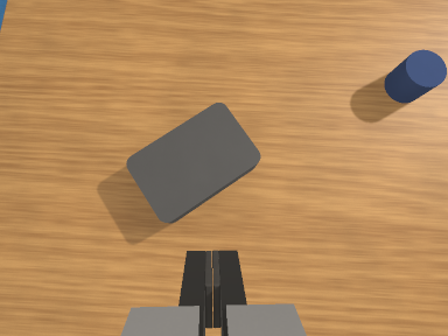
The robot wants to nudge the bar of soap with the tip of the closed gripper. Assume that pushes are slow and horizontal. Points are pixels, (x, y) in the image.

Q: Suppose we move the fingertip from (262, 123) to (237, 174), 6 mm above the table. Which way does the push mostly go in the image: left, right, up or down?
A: down

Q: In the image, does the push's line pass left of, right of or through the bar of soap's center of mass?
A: Right of it

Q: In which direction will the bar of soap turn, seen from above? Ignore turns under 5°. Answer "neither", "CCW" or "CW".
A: CW
